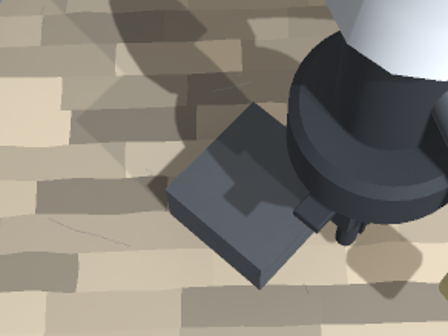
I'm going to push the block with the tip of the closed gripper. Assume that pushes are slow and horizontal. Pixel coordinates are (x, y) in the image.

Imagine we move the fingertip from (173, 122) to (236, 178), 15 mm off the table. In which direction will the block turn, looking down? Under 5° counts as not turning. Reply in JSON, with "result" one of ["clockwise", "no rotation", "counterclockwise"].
{"result": "no rotation"}
